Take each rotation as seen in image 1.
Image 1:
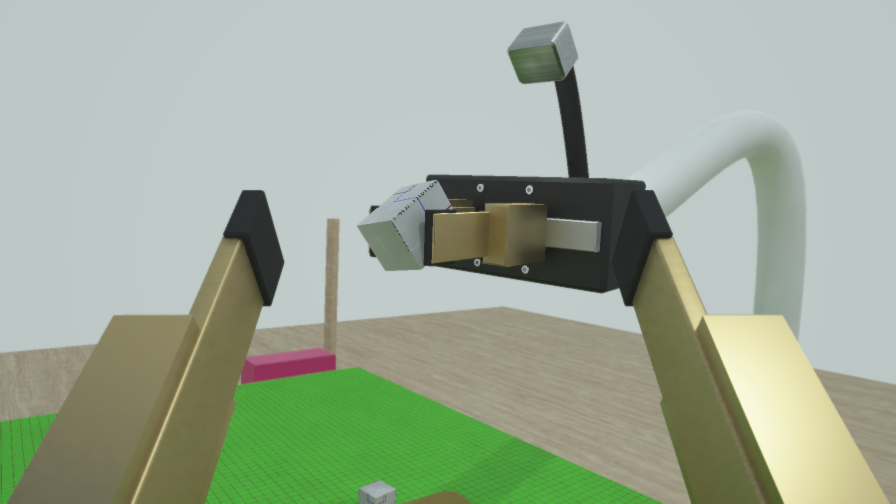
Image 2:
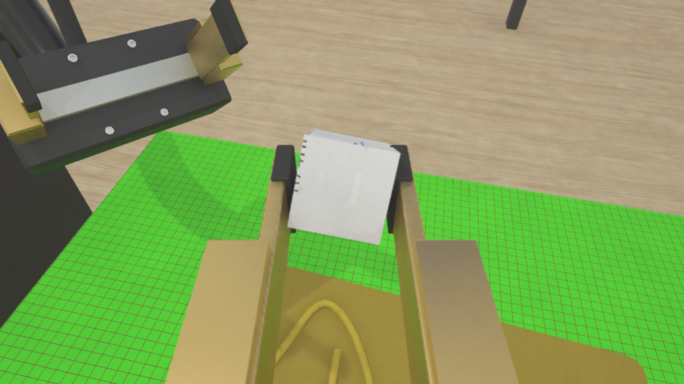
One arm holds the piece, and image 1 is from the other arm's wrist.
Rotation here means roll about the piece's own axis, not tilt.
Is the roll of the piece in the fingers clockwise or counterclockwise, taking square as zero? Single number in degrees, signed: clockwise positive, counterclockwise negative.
-11

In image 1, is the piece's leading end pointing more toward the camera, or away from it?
toward
